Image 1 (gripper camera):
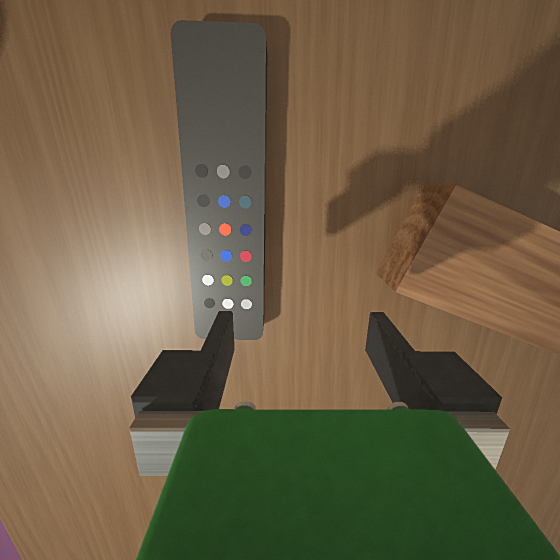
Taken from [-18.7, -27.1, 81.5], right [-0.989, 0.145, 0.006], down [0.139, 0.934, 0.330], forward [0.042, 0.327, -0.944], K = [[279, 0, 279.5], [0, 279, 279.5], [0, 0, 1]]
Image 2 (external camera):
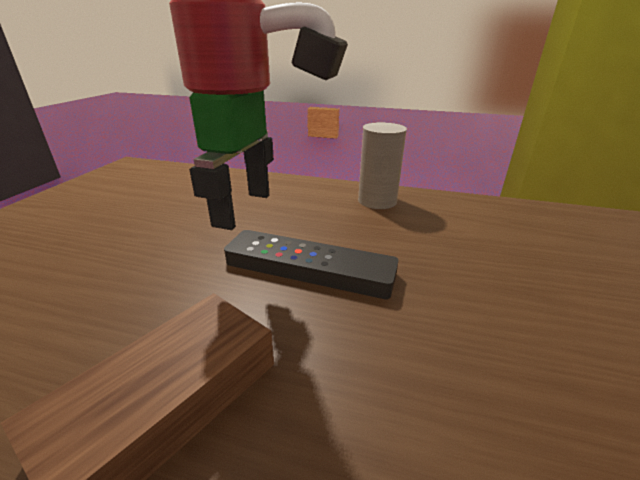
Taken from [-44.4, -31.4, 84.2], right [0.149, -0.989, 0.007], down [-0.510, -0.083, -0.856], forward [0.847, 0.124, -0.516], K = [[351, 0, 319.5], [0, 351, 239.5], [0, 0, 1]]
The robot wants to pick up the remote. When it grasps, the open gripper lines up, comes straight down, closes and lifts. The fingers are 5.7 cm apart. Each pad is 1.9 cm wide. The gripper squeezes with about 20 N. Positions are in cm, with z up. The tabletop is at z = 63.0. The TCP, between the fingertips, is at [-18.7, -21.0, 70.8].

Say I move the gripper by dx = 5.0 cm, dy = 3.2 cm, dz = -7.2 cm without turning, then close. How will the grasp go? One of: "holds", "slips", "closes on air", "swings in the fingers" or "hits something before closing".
holds

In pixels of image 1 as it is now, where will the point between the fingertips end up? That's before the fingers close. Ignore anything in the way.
[228, 328]

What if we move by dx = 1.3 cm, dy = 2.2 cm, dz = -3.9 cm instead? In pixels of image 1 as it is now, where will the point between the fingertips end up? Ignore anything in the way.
[277, 332]

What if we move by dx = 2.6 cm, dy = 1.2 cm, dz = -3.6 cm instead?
[253, 323]

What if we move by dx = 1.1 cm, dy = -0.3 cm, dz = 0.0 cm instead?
[273, 327]

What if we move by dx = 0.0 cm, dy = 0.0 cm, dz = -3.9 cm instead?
[295, 295]
